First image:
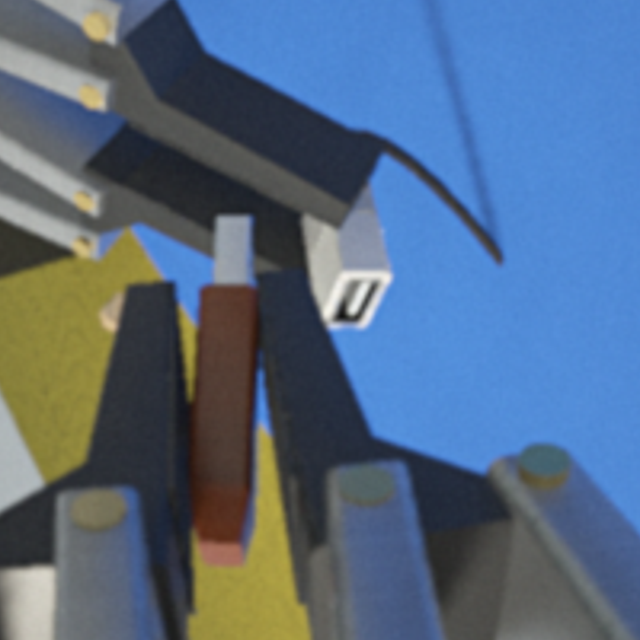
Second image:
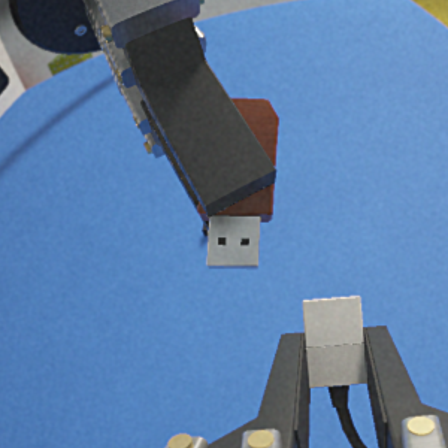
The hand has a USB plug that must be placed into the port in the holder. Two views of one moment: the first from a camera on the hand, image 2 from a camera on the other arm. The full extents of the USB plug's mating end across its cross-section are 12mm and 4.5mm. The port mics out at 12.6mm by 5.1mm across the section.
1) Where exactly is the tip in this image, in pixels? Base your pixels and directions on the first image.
(235, 240)
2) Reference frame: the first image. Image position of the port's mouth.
(354, 302)
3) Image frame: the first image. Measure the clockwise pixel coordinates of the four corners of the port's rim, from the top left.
(350, 280), (380, 281), (358, 322), (330, 322)
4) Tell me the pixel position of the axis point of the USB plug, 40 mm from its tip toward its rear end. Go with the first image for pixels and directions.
(222, 523)
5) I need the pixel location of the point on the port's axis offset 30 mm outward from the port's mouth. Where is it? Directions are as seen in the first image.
(385, 465)
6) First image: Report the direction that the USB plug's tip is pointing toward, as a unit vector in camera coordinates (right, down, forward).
[0.00, -0.85, 0.53]
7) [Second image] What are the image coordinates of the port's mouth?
(331, 300)
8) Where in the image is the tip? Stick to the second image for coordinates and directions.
(232, 267)
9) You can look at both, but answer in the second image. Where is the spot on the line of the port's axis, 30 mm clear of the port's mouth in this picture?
(324, 204)
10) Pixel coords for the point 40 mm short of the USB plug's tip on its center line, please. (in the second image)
(244, 115)
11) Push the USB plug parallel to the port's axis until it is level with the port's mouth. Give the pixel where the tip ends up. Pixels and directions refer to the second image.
(233, 289)
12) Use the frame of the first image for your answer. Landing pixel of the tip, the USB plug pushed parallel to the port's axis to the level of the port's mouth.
(232, 211)
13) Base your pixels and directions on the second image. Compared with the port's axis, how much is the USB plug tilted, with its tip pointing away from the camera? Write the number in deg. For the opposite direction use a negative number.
6.8
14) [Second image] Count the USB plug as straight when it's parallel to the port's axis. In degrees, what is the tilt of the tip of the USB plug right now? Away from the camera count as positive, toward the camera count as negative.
+6.8°
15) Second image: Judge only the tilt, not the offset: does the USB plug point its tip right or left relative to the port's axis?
Left
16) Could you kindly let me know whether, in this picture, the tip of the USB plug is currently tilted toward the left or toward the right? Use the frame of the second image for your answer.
The tip is tilted toward the left.
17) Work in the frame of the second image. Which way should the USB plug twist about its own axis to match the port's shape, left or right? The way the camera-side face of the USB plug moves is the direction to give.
Left
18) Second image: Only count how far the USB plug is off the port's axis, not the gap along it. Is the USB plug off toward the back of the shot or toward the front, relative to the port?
Toward the front
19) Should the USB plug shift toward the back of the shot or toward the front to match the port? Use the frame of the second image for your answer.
Toward the back
